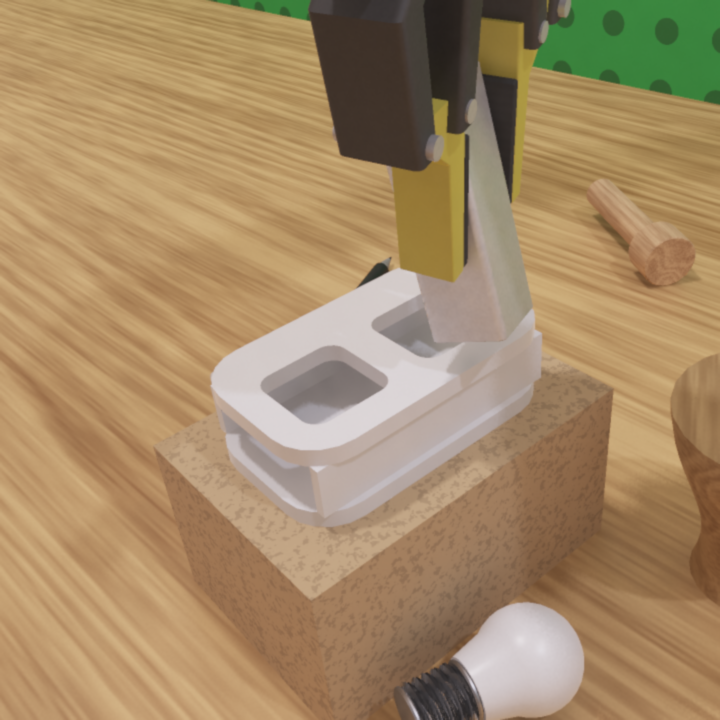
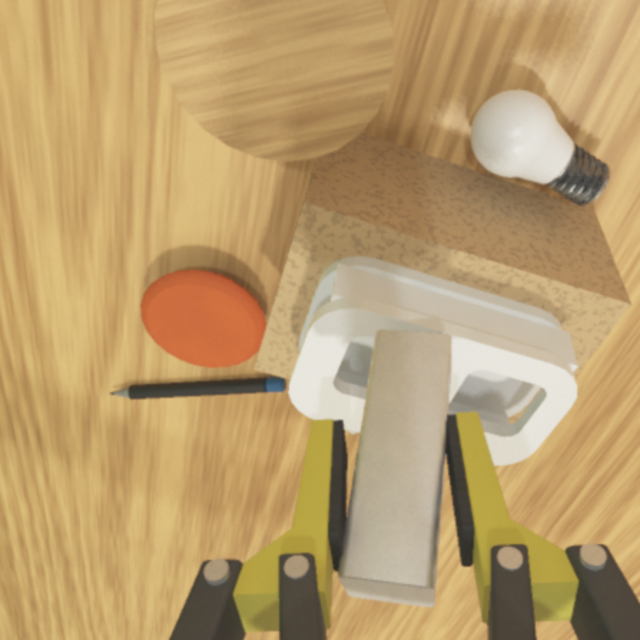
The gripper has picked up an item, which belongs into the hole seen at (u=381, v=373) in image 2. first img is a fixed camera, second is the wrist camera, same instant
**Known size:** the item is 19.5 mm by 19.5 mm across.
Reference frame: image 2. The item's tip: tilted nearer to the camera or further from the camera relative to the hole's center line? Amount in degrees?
Nearer, 15.5 degrees
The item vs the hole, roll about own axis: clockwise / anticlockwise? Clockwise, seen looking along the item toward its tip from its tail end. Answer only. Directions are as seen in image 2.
Anticlockwise
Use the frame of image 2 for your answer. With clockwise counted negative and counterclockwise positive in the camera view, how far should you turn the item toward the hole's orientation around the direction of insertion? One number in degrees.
-22.1°
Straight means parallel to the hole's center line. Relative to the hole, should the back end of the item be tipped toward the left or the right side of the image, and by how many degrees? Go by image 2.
Toward the right side, 4.1 degrees
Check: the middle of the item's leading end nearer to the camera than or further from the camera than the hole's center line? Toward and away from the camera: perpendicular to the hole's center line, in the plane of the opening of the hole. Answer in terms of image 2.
Nearer
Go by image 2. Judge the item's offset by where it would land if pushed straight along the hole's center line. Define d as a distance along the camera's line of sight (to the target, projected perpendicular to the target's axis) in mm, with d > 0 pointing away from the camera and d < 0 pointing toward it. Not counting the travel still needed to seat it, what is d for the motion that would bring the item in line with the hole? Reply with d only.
20.3
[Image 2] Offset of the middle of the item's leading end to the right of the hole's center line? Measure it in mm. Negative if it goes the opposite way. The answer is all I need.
8.9
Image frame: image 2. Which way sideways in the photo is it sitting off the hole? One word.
right
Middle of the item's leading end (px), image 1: (483, 324)
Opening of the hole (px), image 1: (430, 322)
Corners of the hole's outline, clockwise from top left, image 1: (363, 324), (433, 286), (499, 320), (428, 362)
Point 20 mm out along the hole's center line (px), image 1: (427, 257)
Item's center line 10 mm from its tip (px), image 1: (474, 286)
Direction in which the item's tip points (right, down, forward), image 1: [0.27, 0.88, 0.38]
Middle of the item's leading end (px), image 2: (414, 350)
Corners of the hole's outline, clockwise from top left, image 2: (353, 332), (438, 356), (407, 411), (329, 389)
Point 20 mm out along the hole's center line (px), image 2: (378, 426)
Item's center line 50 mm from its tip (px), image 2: (393, 545)
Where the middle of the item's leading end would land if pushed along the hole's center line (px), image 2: (415, 324)
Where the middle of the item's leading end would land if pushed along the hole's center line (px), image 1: (484, 359)
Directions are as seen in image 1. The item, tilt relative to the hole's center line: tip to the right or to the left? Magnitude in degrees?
Right, 11.4 degrees
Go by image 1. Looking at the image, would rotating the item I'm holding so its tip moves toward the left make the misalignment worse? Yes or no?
No
